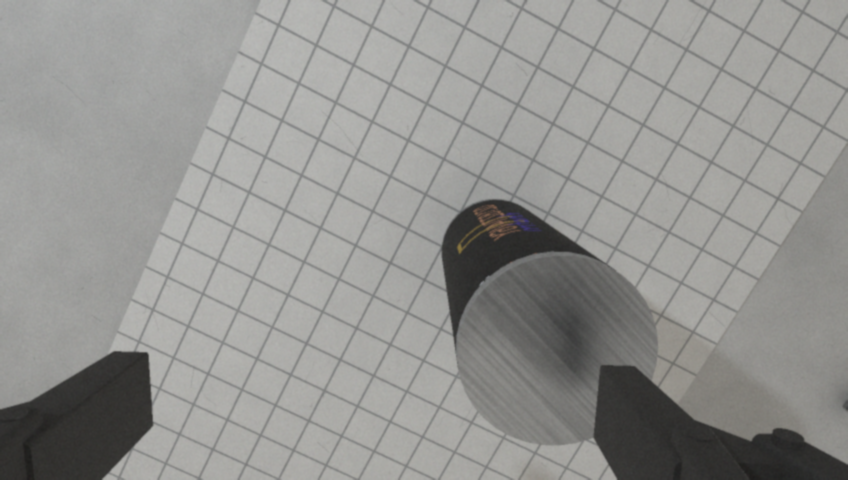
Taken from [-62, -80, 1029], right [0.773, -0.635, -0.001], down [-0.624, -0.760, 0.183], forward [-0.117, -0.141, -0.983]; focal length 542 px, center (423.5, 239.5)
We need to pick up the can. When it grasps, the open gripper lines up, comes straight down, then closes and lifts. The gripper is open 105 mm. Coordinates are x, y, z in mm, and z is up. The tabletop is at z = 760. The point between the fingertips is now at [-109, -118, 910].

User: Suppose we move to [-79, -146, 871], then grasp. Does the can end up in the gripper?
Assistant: Yes
